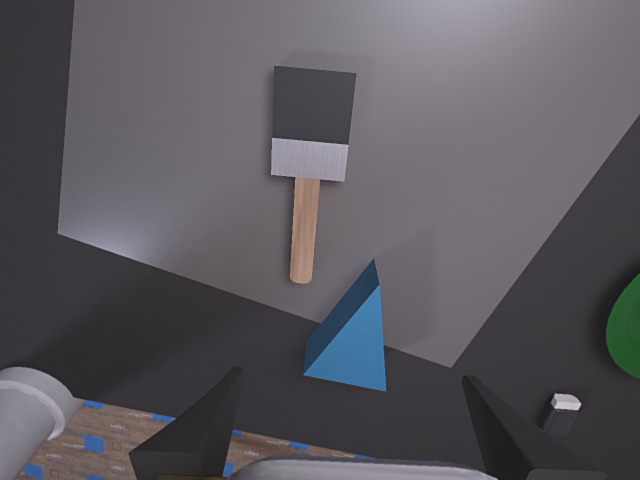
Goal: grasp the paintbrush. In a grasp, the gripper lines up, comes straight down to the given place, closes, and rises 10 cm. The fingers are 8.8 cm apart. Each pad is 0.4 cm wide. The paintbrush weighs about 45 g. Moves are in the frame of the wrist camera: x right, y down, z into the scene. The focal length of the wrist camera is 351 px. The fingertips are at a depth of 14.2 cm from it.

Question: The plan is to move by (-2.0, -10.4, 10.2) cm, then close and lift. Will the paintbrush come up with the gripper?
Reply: No.

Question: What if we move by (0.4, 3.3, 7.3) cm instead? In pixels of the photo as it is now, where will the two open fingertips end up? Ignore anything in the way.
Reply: (276, 380) and (420, 386)

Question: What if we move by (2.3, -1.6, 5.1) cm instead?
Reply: (306, 306) and (467, 311)
